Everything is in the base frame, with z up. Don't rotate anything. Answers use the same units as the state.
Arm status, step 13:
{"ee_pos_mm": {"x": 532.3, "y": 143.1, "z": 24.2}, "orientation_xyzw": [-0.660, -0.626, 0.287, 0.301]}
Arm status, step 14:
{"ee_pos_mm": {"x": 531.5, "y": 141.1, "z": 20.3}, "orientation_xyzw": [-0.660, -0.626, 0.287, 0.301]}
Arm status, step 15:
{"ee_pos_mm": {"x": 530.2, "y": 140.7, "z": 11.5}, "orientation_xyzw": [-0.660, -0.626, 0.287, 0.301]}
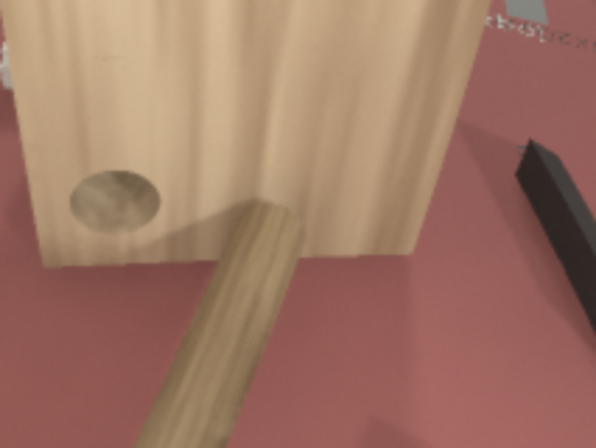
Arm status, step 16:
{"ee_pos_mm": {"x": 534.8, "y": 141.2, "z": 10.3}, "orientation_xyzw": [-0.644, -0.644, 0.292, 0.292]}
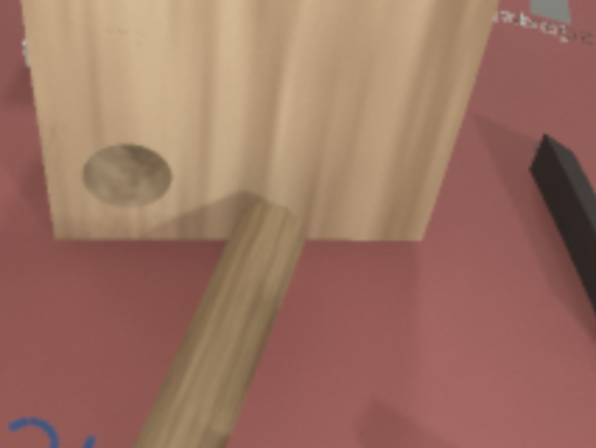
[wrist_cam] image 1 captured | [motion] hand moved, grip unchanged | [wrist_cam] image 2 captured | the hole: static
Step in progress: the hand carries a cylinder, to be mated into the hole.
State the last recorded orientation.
[-0.644, -0.644, 0.292, 0.292]

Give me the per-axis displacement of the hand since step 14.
{"x": 3.3, "y": 0.1, "z": -10.0}
